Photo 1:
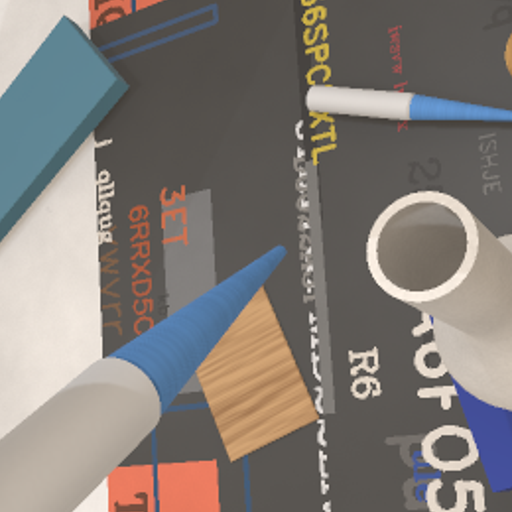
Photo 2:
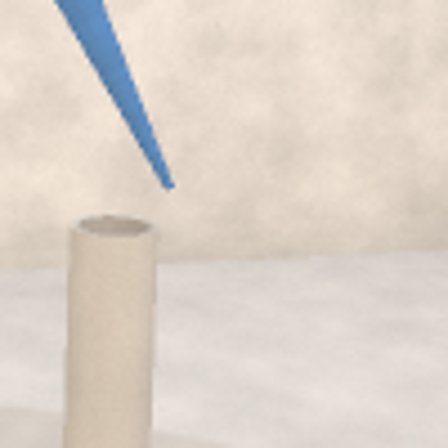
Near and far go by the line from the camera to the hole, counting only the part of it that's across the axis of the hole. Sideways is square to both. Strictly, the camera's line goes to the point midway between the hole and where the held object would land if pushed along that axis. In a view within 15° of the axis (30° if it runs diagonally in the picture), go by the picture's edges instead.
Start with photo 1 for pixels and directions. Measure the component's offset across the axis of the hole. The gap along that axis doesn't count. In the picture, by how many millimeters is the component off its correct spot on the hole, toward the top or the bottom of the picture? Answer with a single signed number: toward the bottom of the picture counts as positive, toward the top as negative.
+11.2 mm
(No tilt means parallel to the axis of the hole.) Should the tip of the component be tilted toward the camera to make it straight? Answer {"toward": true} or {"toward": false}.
{"toward": true}
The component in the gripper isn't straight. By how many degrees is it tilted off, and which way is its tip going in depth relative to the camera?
18°, tip away from the camera
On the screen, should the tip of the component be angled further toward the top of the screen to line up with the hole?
No
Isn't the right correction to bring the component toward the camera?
Yes
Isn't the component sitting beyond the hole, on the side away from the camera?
Yes
